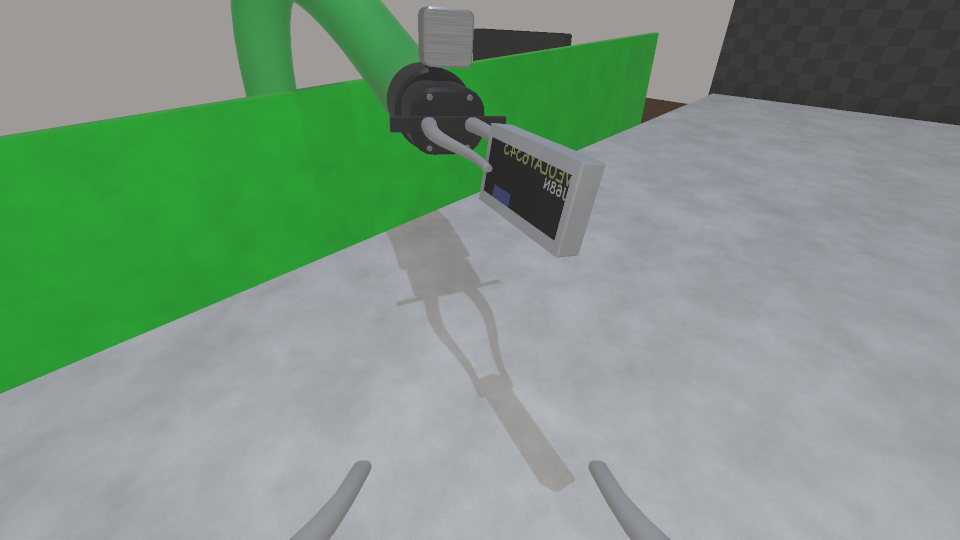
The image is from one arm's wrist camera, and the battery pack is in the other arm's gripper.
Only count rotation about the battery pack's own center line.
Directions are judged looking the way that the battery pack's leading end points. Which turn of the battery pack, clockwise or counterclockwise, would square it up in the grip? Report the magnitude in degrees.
clockwise, 6°
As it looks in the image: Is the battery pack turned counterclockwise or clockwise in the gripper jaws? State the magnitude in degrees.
clockwise, 6°
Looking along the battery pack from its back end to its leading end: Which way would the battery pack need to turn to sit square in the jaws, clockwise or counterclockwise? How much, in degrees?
clockwise, 6°
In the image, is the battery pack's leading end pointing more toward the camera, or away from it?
toward
